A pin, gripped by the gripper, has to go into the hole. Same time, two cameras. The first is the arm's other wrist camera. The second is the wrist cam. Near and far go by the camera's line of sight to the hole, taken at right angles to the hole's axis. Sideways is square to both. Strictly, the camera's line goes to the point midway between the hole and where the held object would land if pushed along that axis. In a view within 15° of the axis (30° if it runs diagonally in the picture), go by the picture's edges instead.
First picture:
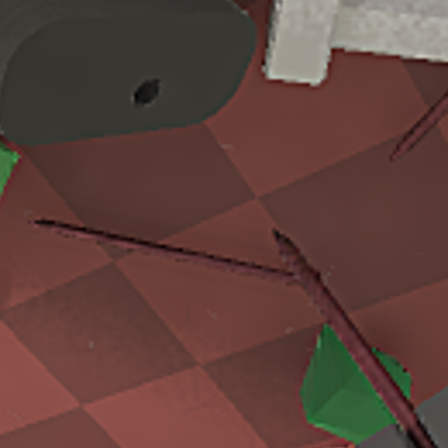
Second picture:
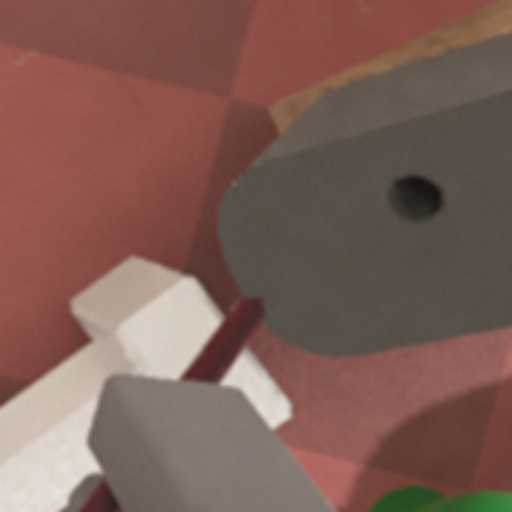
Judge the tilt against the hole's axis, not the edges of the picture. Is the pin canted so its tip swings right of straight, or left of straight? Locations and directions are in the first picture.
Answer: Right
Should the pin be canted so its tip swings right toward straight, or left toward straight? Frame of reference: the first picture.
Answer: Left
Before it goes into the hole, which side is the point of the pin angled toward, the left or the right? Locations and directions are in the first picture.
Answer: It's angled toward the right.
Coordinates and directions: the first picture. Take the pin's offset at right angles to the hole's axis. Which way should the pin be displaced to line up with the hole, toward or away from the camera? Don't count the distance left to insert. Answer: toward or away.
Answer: toward
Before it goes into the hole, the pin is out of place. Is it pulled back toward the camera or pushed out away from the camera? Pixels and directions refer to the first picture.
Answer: Pushed out
